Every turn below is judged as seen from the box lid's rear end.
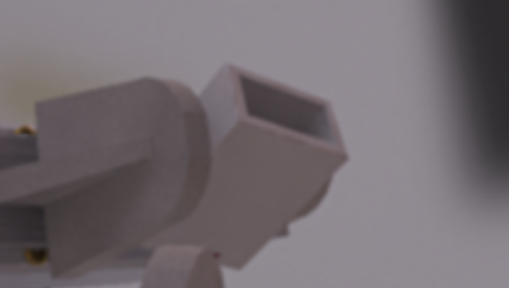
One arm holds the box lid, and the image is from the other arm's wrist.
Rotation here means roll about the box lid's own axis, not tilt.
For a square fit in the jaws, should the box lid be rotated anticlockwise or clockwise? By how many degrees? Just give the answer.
clockwise, 18°
